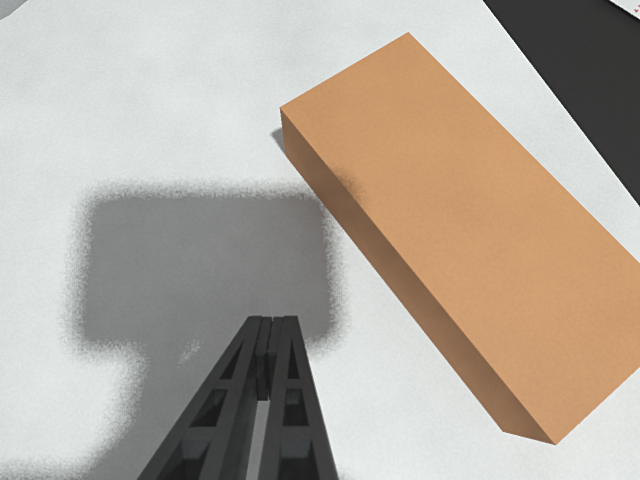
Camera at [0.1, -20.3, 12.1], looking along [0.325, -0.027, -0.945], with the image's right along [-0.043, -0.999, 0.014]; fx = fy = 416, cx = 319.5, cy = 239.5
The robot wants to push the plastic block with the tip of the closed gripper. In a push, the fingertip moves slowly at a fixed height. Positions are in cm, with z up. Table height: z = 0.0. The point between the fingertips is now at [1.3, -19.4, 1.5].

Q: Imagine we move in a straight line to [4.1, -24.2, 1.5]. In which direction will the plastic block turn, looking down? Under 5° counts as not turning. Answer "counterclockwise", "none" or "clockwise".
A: none

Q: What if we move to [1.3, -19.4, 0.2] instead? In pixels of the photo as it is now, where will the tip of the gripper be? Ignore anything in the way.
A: [277, 342]

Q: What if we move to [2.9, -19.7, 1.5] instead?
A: [285, 274]
